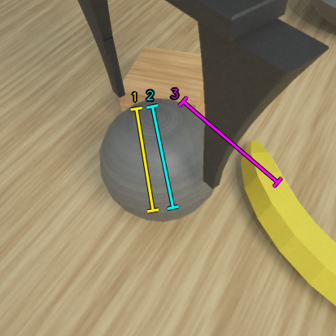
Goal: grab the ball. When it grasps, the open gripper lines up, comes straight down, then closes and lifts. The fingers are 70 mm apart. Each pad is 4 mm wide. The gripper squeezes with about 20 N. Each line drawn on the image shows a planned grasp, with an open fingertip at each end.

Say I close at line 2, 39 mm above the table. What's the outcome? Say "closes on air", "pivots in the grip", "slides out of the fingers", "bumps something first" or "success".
success
